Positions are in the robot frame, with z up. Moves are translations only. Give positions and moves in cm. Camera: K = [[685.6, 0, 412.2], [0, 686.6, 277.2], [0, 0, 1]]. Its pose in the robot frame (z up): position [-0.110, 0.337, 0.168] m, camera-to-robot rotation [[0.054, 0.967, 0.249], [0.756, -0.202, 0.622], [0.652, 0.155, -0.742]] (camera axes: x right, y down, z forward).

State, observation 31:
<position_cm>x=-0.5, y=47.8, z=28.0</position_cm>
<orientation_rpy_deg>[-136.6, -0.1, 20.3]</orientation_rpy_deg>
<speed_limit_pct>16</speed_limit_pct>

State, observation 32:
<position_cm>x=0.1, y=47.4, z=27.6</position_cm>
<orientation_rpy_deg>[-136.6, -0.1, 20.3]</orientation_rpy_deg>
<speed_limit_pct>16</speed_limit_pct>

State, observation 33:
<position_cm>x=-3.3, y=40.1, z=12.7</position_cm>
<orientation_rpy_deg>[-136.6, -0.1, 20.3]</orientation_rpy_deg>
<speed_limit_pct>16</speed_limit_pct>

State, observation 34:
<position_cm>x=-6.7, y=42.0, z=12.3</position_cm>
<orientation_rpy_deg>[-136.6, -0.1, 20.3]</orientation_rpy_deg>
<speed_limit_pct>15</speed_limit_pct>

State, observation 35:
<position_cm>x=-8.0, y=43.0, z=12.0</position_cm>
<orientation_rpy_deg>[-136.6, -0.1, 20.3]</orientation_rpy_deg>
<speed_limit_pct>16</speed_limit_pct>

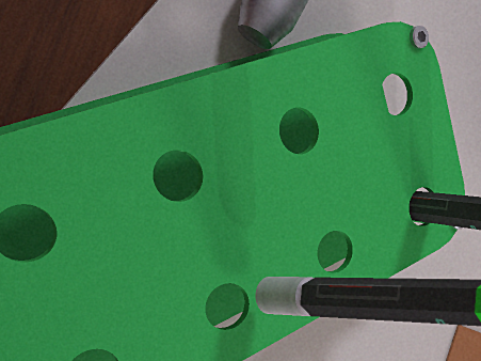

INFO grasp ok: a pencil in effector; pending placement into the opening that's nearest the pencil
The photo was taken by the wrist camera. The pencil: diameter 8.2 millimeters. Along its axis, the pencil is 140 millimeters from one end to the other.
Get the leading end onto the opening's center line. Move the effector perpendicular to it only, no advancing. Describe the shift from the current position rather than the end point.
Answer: x=0.3, y=-0.6, z=0.0

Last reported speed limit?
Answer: 16%
